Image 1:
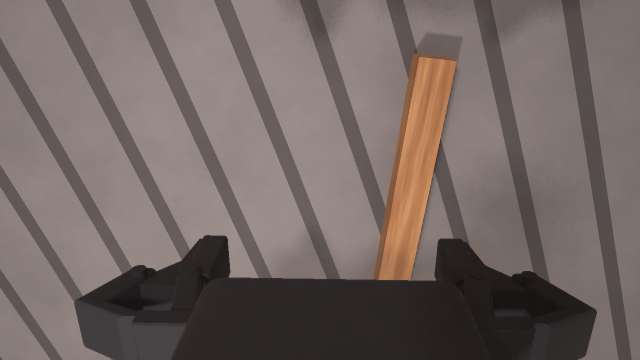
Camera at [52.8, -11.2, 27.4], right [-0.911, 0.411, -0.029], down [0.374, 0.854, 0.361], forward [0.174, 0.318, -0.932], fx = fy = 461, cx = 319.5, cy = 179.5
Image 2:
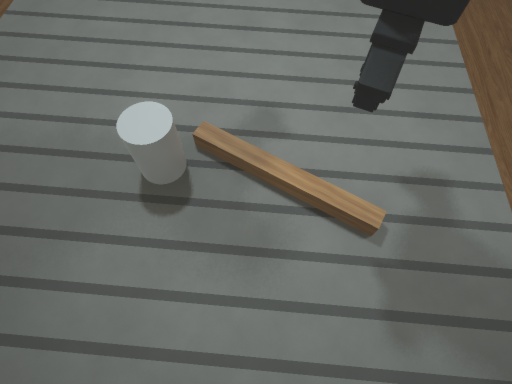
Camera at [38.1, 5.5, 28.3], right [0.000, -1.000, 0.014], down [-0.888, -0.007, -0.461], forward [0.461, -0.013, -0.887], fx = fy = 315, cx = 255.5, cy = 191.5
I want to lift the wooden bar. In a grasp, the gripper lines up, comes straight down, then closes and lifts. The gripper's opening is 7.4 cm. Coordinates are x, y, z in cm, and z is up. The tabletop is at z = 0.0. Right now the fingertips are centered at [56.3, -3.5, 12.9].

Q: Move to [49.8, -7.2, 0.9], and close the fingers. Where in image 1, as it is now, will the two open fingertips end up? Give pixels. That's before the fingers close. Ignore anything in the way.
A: [346, 48] and [481, 48]

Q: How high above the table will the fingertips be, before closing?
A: 0.9 cm

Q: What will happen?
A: It's held firmly, and lifts cleanly.

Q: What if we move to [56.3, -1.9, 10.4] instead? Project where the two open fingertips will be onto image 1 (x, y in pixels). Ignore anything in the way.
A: [259, 253] and [435, 256]
